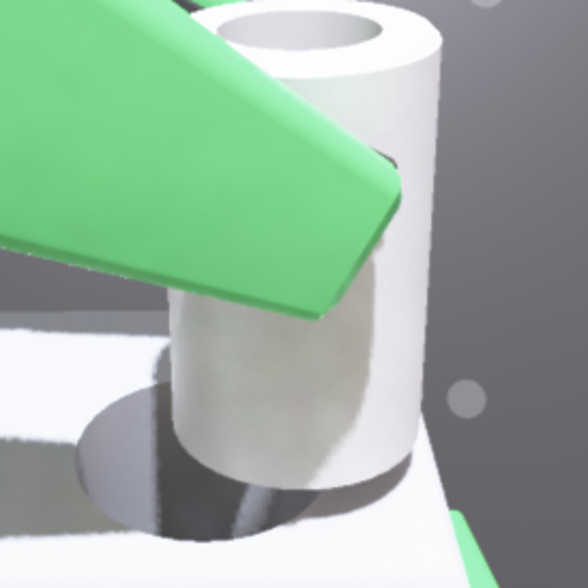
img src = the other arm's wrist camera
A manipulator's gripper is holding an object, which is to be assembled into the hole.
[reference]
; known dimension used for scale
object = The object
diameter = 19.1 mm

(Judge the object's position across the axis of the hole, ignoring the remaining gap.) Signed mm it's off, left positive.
-7.3 mm
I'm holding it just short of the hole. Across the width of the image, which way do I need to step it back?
To the left.
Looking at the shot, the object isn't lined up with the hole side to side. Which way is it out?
Right
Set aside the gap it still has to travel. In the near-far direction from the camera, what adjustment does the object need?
Move it nearer the camera.
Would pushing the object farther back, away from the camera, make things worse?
Yes
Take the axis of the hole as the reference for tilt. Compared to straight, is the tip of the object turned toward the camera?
Yes
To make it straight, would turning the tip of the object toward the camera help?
No
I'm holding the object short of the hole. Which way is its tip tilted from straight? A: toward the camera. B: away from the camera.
A
